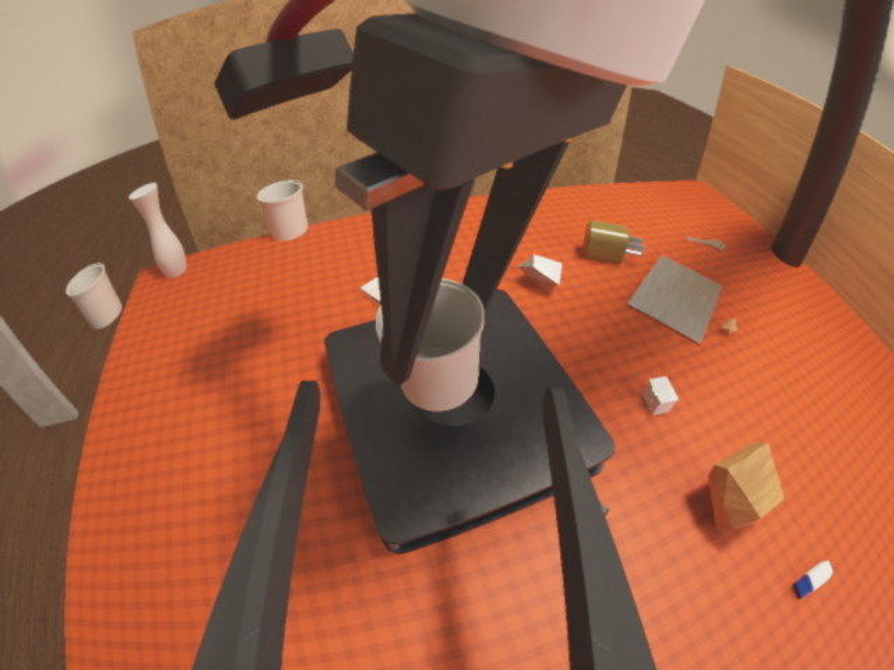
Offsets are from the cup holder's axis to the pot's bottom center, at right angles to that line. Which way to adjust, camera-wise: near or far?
Far.
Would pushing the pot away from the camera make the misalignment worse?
No
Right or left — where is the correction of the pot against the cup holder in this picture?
Right
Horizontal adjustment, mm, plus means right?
7.9 mm
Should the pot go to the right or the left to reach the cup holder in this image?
The right
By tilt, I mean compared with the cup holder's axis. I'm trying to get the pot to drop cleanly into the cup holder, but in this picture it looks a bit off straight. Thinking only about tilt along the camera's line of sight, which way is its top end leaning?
Toward the camera
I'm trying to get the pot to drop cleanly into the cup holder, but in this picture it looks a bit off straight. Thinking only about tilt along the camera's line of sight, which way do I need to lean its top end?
Away from the camera
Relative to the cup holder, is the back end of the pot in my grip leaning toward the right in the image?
No
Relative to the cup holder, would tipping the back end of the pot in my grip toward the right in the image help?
Yes
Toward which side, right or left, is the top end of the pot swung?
left
